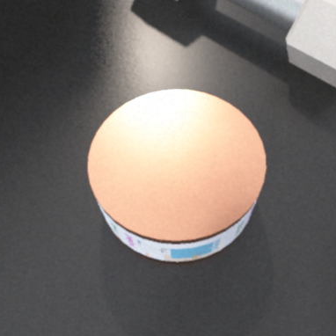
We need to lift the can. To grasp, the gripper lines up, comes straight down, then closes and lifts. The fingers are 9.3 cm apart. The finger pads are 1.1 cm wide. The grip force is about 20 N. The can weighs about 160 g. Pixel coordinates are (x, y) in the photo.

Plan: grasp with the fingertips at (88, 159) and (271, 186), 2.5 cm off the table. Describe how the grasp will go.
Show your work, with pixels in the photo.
Way in: clear.
The fingers overlap it by 1.0 cm from their tips.
Width at the pads: 8.4 cm
Once gripped, the pads press on it head-on.
Weight: about 160 g
Center of mass: (177, 174), 0.3 cm horizontally from the middle of where it's gripped
The pads can hold that.
Answer: It's held firmly, and lifts cleanly.
